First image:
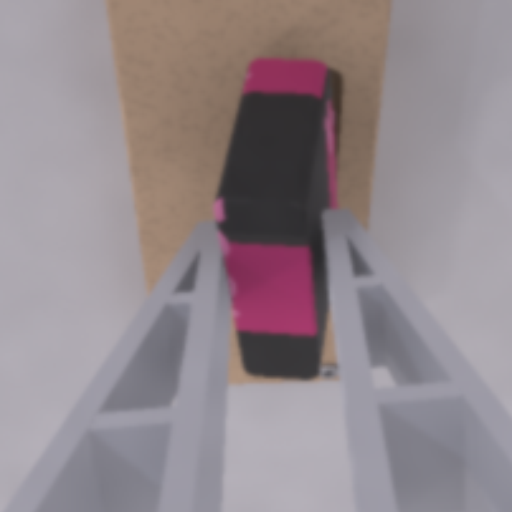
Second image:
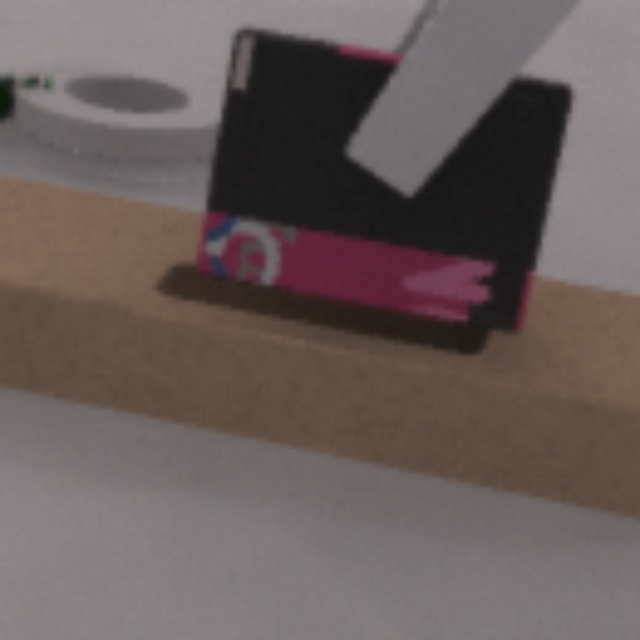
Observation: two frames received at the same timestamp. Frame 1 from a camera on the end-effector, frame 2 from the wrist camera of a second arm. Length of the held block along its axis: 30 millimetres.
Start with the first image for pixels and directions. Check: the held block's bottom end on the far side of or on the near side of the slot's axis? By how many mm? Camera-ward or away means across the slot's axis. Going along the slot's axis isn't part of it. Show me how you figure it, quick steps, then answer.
The first image: leading end at (297, 157), slot at (298, 166)
The second image: leading end at (358, 296), slot at (323, 307)
Let g be the gap along the axis, d the offset away from the first image's camera, and s the offset to the right in the first image
s ≈ 0.0 mm
In the first image it looks -1.4 mm out along the axis: 0.71 g + 0.7 d = -1.4
In the second image it looks 4.3 mm across the axis (right is positive): -1.0 d - 0.05 s = 4.3
Solving: g = 2.3 mm, d = -4.3 mm
Final answer: 4.3 mm to the near side
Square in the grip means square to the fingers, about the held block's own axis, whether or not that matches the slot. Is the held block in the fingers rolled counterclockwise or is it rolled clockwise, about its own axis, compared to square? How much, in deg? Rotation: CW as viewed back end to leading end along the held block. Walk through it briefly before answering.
Across its leading end, its midline runs from (262, 156) to (333, 159)
Square in the fingers, that would run from (262, 156) to (333, 159)
So it's rolled about 0°
Final answer: 0°
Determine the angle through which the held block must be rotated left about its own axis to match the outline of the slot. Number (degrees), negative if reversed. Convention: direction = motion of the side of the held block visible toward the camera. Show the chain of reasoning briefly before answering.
Across its leading end, its midline runs from (262, 156) to (333, 159)
Matched to the slot, that would run from (261, 153) to (333, 161)
So it's rolled about 5° left
Final answer: -5
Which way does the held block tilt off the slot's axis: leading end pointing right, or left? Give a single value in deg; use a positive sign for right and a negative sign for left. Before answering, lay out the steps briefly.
Leading end at (297, 157)
30 mm back along its center line: (271, 298)
If it were straight, that would be at (307, 301)
The difference has a component of 36.3 px left
At about 6.79 px/mm, that's 36.3 / 6.79 = 5.3 mm
Its back end leans asin(5.3 / 30) = 10° that way, so its leading end points right
Final answer: 10
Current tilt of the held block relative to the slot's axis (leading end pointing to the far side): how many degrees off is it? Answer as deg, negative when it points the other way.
1
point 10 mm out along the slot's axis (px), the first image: (301, 209)
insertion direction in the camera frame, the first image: [-0.06, -0.77, 0.63]
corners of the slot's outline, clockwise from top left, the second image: (175, 260), (492, 321), (481, 357), (150, 292)
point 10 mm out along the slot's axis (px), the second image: (334, 233)
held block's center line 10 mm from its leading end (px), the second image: (373, 219)
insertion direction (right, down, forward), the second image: [-0.11, 0.88, 0.47]
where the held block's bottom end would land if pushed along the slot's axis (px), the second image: (356, 312)
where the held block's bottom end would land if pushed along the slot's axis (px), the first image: (296, 147)
